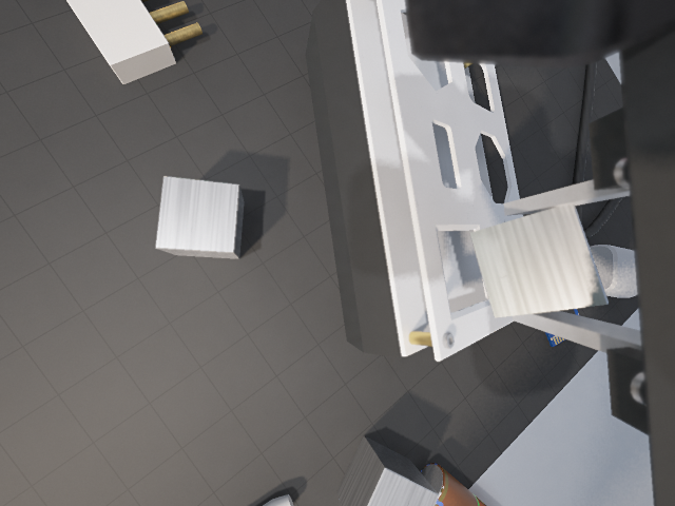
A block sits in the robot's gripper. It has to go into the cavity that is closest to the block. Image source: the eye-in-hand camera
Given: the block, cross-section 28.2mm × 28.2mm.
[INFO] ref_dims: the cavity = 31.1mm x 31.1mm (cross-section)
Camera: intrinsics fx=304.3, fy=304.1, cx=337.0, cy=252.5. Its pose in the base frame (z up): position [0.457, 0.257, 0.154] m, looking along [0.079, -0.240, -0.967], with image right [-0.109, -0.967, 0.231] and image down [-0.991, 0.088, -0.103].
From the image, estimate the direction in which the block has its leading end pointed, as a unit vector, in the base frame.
[-0.13, 0.59, -0.80]

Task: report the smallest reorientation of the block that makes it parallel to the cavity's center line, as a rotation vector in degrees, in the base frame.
[-10, -6, -3]

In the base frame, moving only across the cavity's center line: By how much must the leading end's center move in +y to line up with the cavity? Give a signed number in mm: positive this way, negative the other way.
-4.9

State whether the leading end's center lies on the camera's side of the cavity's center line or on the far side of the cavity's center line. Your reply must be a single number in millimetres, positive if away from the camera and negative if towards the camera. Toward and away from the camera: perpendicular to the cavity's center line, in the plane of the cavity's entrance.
-5.4

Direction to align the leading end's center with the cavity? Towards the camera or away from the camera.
Away

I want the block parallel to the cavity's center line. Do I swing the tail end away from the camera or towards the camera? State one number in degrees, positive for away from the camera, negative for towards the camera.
-10

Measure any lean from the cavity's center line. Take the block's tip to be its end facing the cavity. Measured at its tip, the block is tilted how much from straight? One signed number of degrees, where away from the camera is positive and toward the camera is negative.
-10°

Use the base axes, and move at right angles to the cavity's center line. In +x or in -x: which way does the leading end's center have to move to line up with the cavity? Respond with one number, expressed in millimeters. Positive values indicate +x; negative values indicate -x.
2.4

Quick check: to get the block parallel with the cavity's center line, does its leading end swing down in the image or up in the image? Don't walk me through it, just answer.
Up

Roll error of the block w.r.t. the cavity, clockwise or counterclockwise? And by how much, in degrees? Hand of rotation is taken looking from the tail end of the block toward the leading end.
0°

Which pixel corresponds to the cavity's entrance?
[466, 267]

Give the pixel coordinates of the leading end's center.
[491, 271]

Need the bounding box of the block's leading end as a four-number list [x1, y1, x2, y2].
[468, 233, 511, 318]

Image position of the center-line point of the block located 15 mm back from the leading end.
[539, 261]

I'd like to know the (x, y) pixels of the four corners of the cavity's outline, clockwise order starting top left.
[439, 230], [477, 229], [490, 299], [453, 313]

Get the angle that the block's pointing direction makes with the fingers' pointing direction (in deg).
49

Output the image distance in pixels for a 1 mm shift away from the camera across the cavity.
1.2

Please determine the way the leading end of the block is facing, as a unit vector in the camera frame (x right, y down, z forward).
[-0.74, 0.26, 0.62]

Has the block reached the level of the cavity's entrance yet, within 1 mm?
No

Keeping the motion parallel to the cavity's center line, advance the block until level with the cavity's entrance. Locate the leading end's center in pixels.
[460, 274]

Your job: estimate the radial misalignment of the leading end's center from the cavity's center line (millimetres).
6.0
